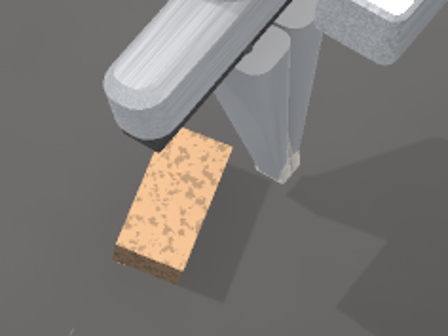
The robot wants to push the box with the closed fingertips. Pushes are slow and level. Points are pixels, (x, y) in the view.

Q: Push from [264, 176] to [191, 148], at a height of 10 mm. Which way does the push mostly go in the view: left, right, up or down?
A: left

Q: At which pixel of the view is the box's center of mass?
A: [171, 204]

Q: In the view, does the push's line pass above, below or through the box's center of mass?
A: Above it

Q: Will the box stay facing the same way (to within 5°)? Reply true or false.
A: false
